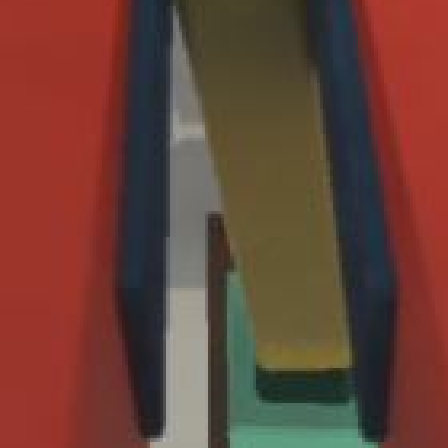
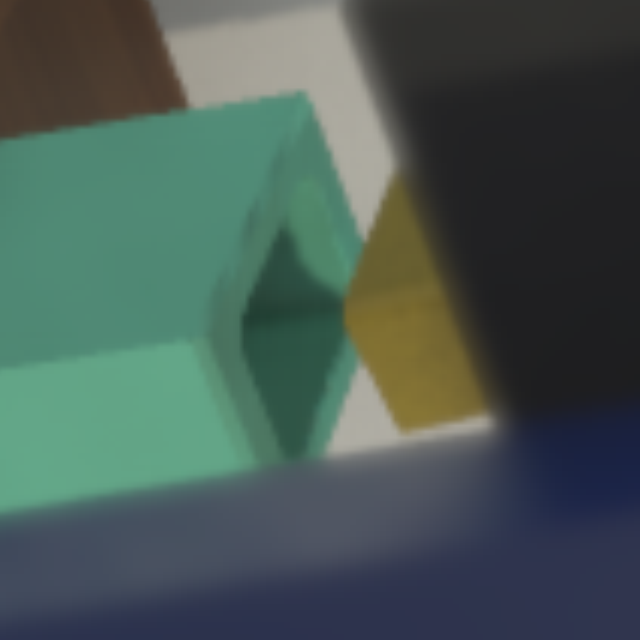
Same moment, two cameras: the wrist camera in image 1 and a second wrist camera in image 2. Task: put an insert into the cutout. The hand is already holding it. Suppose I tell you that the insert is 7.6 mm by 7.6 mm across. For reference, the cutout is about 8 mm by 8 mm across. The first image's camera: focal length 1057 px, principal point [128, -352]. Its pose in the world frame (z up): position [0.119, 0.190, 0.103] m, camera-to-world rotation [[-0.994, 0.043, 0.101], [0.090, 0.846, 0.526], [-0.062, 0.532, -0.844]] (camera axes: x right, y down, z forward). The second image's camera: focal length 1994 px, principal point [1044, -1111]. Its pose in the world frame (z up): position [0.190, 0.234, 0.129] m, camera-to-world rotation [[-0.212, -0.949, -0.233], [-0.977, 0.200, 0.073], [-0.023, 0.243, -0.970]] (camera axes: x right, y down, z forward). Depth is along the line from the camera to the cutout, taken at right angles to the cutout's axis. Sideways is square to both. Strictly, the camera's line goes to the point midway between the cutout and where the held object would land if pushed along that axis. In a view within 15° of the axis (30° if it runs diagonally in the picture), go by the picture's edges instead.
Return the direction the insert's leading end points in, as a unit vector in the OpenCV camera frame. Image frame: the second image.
[-0.96, 0.28, 0.10]

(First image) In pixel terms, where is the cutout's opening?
[302, 347]

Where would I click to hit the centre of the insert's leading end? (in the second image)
[402, 295]

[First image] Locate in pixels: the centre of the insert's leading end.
[301, 316]

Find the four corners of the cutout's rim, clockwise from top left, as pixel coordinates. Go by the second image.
[309, 164], [360, 302], [294, 476], [236, 330]

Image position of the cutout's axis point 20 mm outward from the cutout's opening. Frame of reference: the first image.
[301, 208]

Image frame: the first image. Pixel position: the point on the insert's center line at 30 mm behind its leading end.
[260, 81]

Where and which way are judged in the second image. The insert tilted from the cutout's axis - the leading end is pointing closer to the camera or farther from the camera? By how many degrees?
farther, 4°

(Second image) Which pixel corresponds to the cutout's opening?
[302, 315]

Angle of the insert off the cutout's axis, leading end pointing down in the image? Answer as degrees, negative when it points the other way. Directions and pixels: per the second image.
3

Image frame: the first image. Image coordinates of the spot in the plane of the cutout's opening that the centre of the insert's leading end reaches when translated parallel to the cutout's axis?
[301, 345]

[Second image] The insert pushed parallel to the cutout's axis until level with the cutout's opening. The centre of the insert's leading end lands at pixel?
[302, 311]

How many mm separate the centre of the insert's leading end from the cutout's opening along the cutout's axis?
4.6 mm

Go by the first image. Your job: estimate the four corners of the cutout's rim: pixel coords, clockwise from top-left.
[251, 295], [346, 296], [358, 404], [255, 401]

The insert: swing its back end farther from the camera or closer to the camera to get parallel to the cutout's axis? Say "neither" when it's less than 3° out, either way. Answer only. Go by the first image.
neither

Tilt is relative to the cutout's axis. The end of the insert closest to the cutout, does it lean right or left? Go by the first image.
It leans right.
